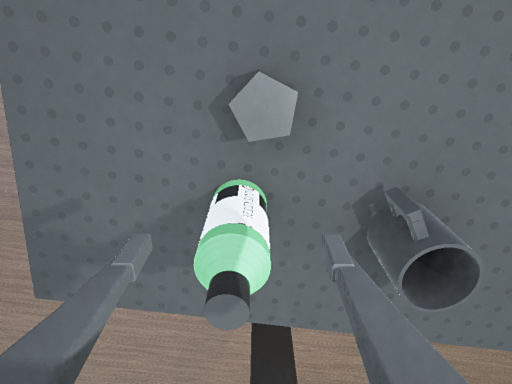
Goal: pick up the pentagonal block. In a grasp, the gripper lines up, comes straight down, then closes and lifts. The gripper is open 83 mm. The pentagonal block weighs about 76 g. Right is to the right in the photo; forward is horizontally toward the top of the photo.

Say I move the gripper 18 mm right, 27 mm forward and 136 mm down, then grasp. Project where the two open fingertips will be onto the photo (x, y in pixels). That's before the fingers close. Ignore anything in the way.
[218, 128] and [315, 128]

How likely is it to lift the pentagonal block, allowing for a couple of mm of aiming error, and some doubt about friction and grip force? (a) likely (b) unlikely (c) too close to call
a

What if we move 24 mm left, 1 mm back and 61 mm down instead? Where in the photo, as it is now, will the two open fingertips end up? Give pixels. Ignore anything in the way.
[143, 193] and [267, 194]

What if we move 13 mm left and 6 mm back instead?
[128, 252] and [294, 253]

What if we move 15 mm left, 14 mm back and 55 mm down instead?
[157, 216] and [281, 216]

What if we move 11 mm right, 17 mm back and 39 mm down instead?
[192, 231] and [325, 232]

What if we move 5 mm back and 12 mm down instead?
[160, 237] and [316, 237]

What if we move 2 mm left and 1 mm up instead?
[147, 242] and [316, 242]

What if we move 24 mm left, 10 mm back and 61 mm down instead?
[145, 206] and [267, 207]

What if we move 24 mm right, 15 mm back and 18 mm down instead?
[207, 248] and [355, 249]
